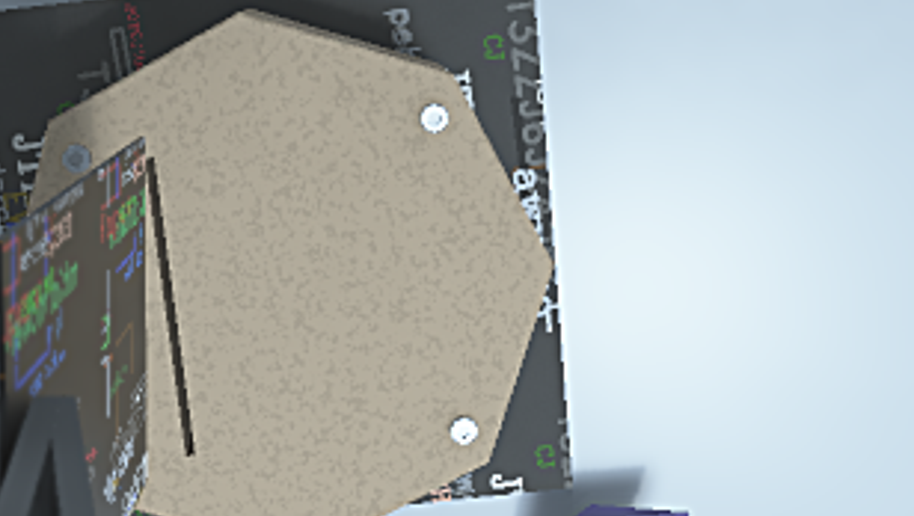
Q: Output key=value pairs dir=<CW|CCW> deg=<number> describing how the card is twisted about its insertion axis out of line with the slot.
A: dir=CW deg=7.7
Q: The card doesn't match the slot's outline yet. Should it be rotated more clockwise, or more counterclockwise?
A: It should be rotated more counterclockwise.
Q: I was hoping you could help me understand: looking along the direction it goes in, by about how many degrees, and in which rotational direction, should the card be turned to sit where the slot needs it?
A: 7.7° counterclockwise
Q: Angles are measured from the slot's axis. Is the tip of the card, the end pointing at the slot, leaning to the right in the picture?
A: Yes
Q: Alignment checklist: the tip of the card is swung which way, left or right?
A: right
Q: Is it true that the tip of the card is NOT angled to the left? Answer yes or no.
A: yes
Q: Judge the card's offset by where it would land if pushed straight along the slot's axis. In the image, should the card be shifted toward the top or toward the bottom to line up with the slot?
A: Toward the bottom
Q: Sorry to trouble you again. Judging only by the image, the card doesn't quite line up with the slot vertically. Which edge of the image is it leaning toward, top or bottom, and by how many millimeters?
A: Top, 7.7 mm
